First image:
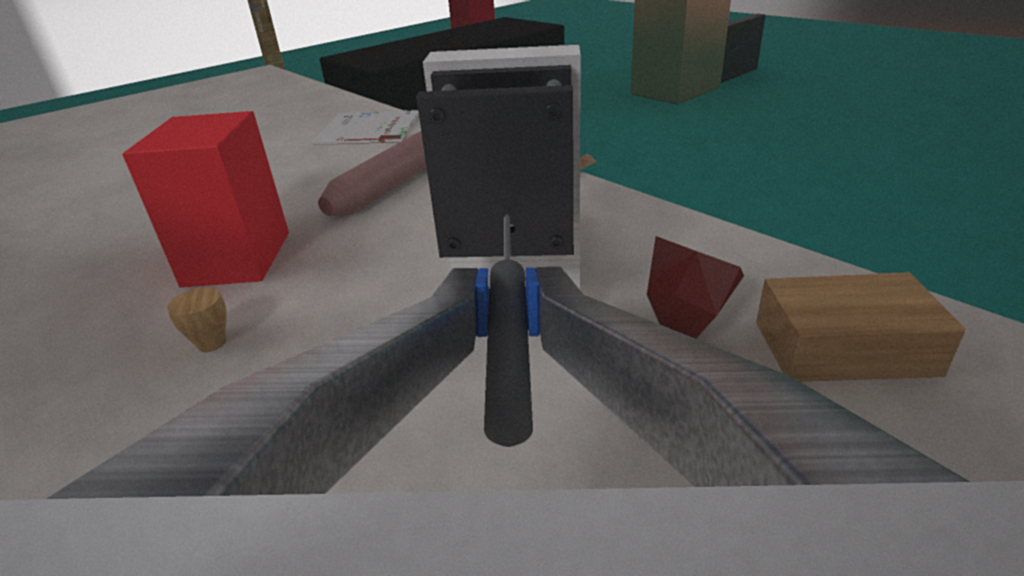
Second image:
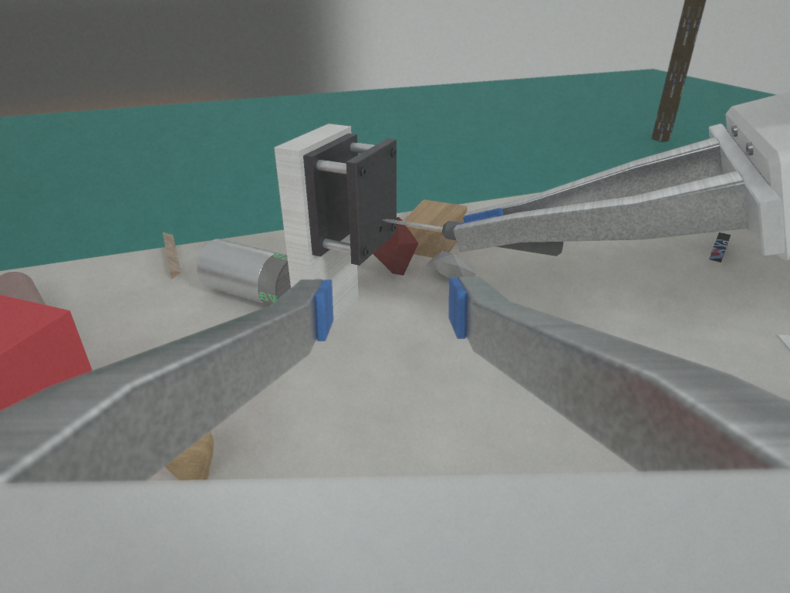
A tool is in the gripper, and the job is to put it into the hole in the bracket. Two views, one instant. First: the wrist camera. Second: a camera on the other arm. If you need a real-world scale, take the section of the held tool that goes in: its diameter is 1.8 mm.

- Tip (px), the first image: (507, 214)
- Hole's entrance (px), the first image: (509, 229)
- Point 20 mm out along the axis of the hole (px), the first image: (505, 261)
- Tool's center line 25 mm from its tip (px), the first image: (507, 254)
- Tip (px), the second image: (382, 219)
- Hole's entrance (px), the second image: (380, 229)
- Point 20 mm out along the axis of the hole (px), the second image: (415, 236)
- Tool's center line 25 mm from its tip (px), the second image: (427, 226)
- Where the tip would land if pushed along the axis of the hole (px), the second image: (380, 219)
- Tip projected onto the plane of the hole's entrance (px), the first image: (507, 212)
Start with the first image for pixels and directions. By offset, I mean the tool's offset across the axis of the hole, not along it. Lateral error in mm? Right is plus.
-2 mm
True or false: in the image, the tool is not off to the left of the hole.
False
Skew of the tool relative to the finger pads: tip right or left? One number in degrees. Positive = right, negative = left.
0
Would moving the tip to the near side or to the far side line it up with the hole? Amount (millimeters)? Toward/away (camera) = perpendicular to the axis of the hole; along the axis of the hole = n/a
Far side, 6 mm
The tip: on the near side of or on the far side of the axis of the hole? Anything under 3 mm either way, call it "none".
Near side
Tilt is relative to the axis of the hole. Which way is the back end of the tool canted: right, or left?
It's canted right.
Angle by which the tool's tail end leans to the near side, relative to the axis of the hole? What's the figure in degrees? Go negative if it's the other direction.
+1
